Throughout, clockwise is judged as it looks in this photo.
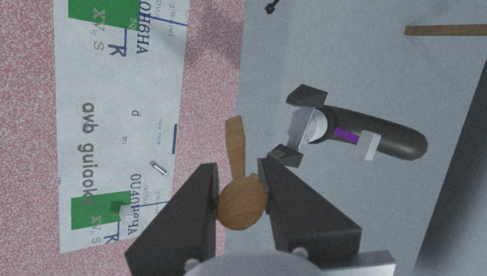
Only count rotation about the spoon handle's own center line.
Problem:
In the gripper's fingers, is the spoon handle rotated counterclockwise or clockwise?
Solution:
Counterclockwise
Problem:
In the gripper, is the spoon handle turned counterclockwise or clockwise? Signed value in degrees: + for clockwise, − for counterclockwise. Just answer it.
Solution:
-14
